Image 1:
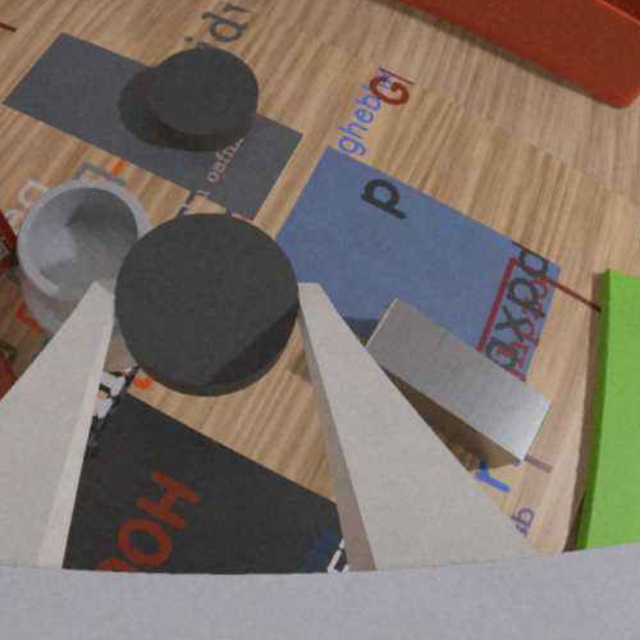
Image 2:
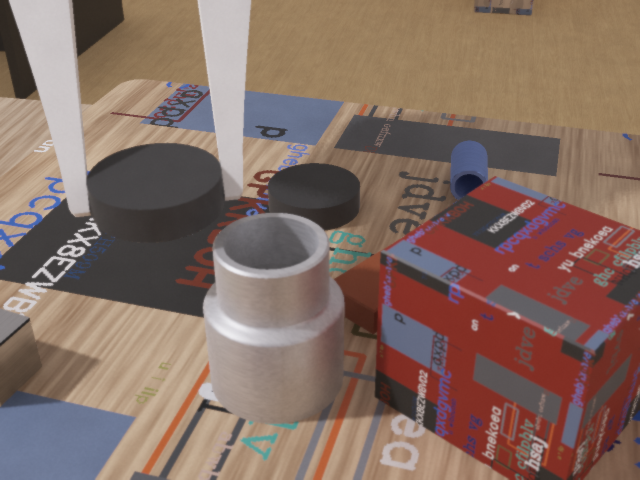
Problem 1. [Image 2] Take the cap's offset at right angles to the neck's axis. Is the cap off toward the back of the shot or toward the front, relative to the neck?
Toward the back
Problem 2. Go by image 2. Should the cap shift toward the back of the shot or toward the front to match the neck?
Toward the front
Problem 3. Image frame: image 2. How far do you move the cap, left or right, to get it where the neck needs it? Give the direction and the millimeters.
32 mm right
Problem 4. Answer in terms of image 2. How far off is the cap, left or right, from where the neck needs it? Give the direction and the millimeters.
32 mm left
